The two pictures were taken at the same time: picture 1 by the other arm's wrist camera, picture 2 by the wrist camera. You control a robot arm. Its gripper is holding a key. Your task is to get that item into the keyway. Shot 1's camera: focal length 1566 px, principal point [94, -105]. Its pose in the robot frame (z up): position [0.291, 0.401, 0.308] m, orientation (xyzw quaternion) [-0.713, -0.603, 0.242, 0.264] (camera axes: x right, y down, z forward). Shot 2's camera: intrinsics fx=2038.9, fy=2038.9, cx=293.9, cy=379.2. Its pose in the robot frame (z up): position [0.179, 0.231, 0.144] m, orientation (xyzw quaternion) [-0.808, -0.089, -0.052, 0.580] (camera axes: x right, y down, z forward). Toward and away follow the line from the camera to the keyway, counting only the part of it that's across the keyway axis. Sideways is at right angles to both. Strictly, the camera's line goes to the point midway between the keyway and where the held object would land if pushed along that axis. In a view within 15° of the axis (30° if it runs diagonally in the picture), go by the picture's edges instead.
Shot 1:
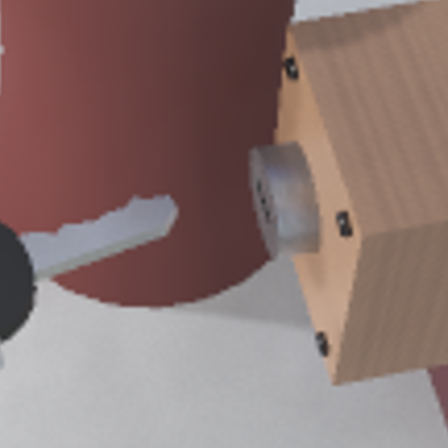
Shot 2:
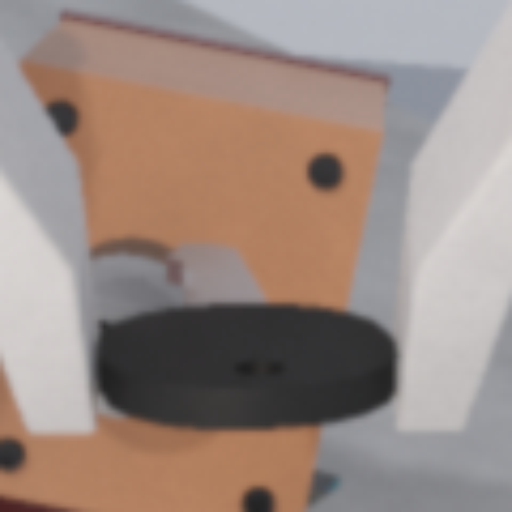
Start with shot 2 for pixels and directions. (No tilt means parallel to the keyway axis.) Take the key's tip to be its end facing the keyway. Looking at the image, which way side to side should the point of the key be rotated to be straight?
Right
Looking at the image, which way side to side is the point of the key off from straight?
Left
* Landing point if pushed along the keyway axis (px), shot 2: [208, 212]
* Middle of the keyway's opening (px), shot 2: [126, 337]
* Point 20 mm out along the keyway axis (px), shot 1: [150, 224]
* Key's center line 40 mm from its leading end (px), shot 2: [251, 372]
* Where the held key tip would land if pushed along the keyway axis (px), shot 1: [280, 186]
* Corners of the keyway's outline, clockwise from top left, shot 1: [258, 178], [271, 220], [270, 229], [257, 187]
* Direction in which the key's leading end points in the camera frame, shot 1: [0.92, -0.27, 0.29]
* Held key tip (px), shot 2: [192, 254]
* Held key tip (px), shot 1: [172, 206]
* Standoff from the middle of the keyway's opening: 17.8 mm
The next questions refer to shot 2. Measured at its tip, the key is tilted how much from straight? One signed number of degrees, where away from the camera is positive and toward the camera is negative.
+6°
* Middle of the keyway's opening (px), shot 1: [264, 203]
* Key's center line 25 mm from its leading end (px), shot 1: [27, 258]
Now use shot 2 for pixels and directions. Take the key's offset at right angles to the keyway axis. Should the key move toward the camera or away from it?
away
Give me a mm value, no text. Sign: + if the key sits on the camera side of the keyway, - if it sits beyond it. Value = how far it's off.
16.9
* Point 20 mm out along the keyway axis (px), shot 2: [100, 396]
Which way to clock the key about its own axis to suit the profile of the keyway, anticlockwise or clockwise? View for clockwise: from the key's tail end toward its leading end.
Clockwise
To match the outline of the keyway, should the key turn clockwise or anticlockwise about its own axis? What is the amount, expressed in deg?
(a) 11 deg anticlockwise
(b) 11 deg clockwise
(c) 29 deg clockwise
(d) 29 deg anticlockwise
b
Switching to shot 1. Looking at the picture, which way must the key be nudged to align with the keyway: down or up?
Down
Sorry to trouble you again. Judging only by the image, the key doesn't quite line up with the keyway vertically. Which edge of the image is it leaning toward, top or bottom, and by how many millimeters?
Top, 2.3 mm
